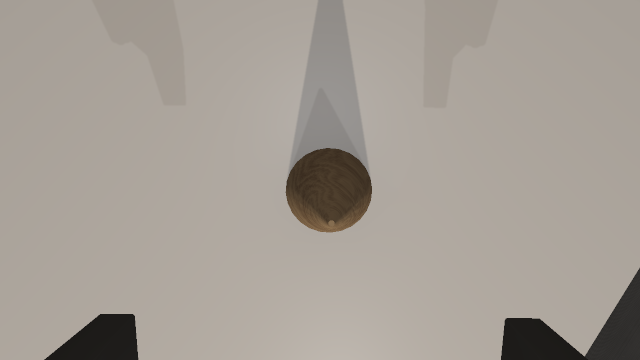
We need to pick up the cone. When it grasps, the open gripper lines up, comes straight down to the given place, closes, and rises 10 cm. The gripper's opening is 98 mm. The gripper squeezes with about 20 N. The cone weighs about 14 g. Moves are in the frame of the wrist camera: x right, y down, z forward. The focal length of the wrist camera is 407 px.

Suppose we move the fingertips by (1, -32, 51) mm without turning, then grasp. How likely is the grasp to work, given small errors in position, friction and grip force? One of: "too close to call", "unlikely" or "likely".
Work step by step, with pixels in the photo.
Open fingertips: (198, 217) and (446, 219)
Their height above the table: 32 mm
Way in: clear.
The fingers overlap it by 20 mm from their tips.
Width at the pads: 16 mm
Once gripped, the pads press on it about 20° from head-on.
Weight: about 14 g
Center of mass: (329, 197), 0 mm horizontally from the middle of where it's gripped
The pads can hold that.
Answer: likely

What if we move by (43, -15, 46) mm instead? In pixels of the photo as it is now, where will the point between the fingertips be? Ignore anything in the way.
(432, 263)

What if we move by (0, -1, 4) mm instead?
(318, 346)

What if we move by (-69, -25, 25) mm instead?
(111, 247)

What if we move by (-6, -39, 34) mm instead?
(301, 204)

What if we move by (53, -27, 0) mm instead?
(514, 256)

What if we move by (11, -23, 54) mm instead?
(346, 240)
